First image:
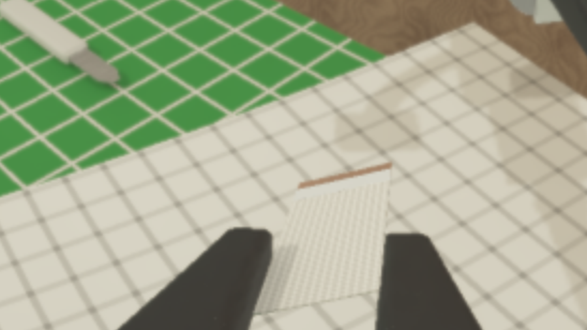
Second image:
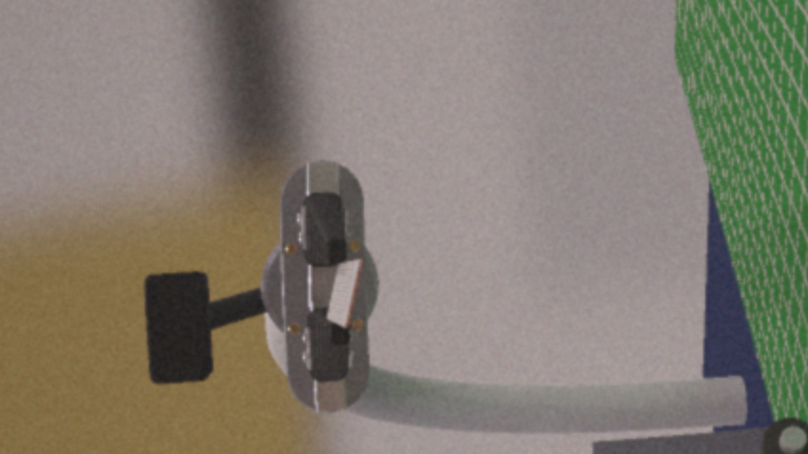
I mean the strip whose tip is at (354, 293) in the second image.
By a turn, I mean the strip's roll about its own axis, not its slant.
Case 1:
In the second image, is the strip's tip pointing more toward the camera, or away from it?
toward
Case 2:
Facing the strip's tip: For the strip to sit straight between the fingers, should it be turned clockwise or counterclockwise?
counterclockwise
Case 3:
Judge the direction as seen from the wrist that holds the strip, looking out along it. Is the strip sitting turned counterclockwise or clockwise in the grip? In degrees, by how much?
counterclockwise, 15°
